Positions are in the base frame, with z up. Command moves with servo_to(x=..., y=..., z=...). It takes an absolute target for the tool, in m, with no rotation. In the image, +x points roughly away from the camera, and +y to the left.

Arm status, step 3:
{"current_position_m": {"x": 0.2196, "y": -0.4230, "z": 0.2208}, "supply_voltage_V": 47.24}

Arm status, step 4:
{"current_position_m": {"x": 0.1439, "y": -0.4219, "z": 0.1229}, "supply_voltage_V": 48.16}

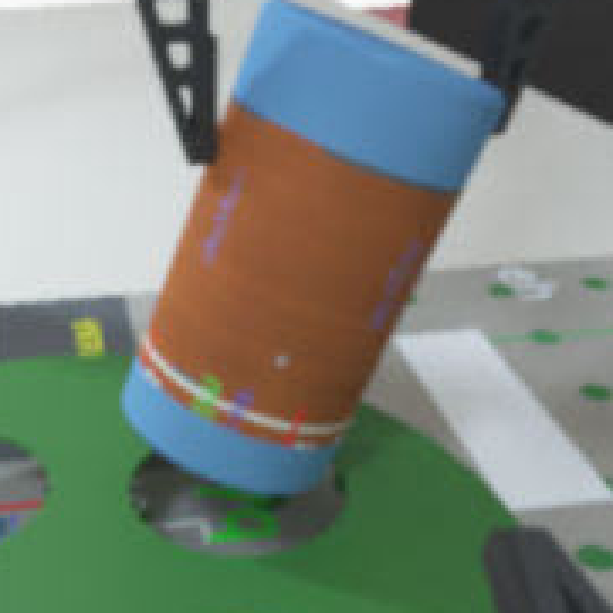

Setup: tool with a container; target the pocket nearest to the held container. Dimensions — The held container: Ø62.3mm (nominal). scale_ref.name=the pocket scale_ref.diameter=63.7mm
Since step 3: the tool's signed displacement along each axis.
{"x": -0.0757, "y": 0.0011, "z": -0.0979}
